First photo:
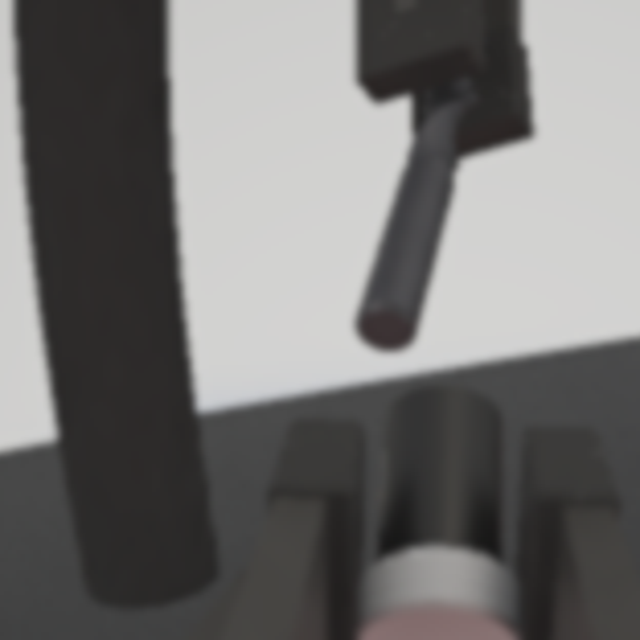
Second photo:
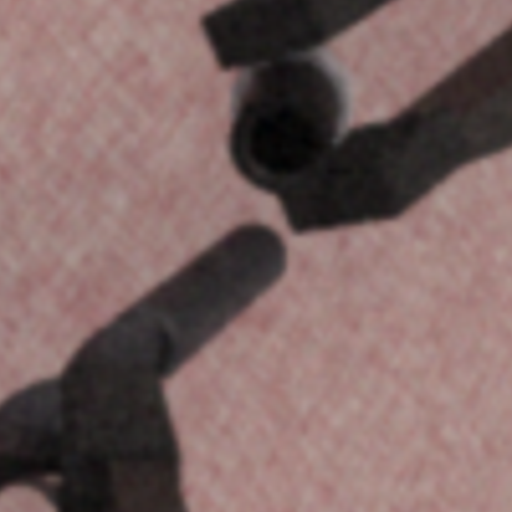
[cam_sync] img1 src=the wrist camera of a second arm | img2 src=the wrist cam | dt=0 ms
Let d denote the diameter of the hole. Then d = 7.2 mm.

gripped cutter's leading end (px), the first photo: (384, 331)
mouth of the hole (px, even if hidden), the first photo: (443, 421)
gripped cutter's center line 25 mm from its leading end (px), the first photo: (421, 203)
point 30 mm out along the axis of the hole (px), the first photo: (448, 200)
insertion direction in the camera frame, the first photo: [-0.02, 0.85, -0.53]
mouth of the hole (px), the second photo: (281, 144)
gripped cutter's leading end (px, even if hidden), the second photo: (256, 254)
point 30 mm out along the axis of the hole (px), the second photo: (261, 226)
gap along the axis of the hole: 14.8 mm
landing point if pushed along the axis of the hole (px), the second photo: (266, 212)
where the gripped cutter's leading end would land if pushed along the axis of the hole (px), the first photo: (378, 446)
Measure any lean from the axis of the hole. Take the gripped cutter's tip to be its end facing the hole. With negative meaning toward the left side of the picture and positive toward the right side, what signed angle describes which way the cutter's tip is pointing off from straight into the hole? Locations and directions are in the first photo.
-7°
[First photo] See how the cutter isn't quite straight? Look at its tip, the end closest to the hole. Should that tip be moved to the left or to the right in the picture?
Right
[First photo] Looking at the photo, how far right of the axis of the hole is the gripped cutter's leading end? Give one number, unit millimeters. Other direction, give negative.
-6.2
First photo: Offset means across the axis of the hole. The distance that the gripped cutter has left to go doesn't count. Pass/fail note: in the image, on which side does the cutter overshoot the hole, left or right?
Left
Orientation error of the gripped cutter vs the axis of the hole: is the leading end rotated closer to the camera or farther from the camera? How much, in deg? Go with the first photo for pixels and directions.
11 degrees closer
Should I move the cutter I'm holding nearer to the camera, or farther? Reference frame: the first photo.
I should move it nearer.
